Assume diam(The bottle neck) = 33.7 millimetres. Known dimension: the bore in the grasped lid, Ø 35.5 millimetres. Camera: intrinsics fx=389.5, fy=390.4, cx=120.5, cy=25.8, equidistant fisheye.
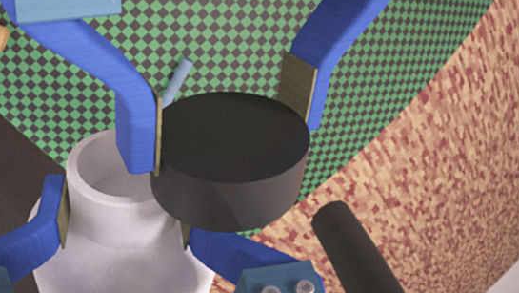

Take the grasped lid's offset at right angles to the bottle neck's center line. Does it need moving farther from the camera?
Yes.
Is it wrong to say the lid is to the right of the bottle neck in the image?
No
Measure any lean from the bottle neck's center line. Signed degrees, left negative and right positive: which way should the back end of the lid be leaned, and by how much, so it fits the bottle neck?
+5°
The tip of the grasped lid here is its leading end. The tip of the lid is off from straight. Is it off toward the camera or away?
toward
